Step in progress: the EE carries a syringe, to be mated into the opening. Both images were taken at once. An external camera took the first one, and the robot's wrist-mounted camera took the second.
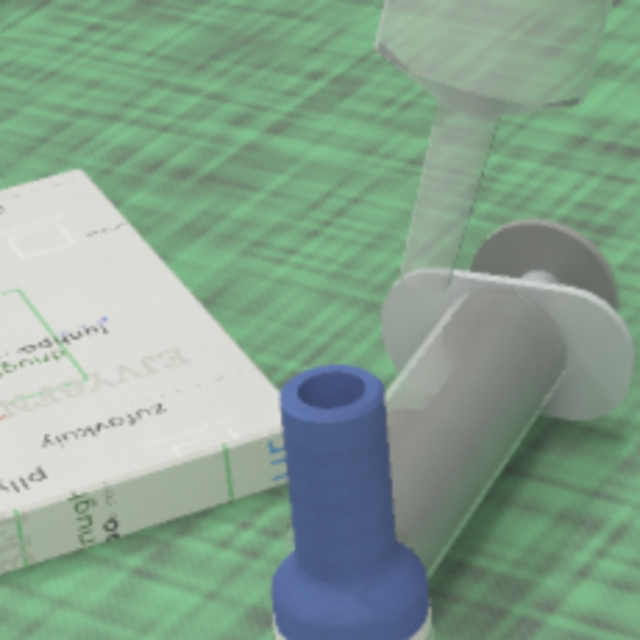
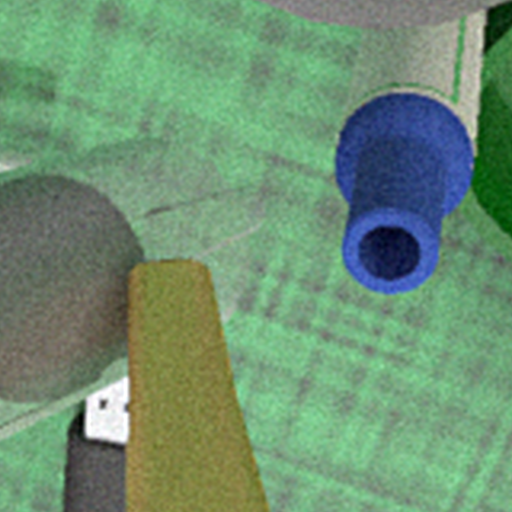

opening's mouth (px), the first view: [331, 390]
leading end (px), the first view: [423, 283]
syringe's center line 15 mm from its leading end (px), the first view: [467, 116]
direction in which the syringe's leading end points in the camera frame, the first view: [-0.23, 0.88, 0.41]
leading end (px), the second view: [242, 210]
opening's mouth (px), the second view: [389, 253]
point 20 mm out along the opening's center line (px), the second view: [373, 357]
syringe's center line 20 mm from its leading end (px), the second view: [144, 246]
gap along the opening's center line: 3.1 mm
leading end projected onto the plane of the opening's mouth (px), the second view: [247, 196]
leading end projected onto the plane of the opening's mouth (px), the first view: [425, 314]
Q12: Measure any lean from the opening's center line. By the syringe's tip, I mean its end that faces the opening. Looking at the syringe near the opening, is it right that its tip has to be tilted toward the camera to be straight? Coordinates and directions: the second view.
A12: Yes
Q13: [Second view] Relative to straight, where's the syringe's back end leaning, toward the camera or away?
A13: It's leaning toward the camera.
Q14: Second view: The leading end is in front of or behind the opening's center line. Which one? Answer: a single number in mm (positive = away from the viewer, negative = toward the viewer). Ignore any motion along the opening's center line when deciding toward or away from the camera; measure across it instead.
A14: -2.4
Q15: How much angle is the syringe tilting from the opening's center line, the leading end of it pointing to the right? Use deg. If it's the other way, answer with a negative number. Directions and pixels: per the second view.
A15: 19
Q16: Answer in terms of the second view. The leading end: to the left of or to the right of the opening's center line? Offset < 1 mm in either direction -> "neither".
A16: left
